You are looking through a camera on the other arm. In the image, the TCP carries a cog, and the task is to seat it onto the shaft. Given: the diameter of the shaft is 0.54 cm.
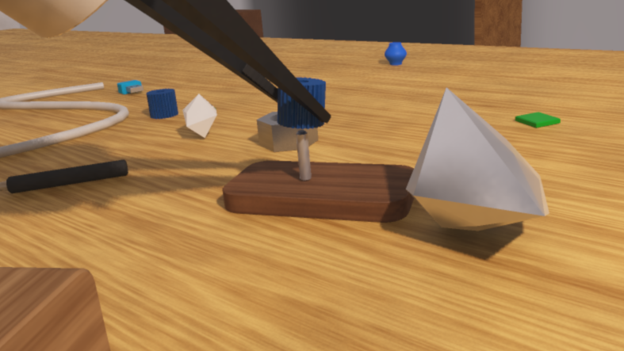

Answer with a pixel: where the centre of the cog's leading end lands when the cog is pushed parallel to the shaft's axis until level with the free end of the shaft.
[301, 130]

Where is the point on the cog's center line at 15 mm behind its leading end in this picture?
[301, 90]

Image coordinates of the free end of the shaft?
[301, 131]

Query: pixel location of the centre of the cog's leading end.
[300, 123]

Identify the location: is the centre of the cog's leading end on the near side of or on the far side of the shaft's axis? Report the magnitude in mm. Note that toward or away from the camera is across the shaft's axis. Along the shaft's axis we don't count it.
far side, 0.1 mm

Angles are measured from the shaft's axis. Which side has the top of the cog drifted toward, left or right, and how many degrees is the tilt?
Right, 7°

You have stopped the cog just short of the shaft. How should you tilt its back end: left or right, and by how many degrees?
Left, 7°

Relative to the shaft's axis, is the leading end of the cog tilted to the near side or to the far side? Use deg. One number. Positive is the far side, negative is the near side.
-1

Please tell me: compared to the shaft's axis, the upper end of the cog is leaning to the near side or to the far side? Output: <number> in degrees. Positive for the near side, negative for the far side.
-1

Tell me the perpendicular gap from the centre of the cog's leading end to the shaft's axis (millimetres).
0.1 mm
